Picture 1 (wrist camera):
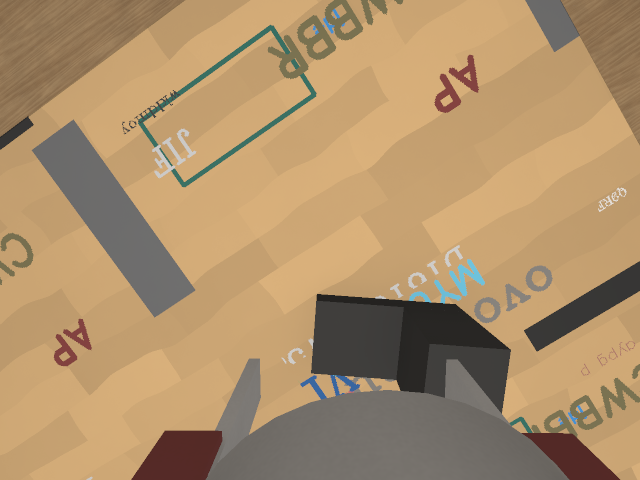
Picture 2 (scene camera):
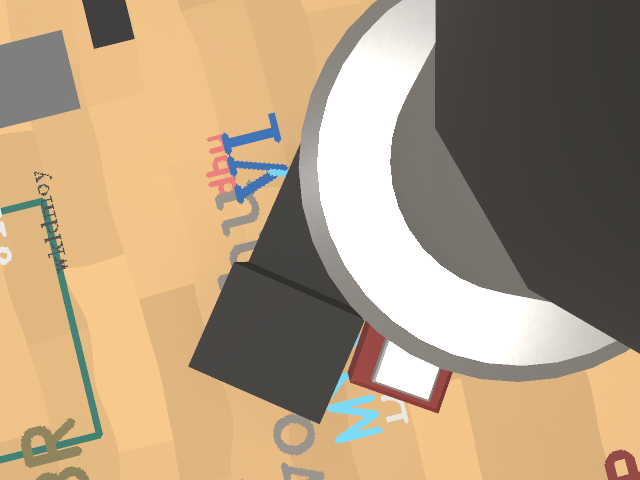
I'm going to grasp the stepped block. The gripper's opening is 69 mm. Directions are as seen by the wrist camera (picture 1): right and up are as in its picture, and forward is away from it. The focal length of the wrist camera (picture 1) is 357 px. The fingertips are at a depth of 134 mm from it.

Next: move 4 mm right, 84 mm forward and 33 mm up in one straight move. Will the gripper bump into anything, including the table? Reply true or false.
false
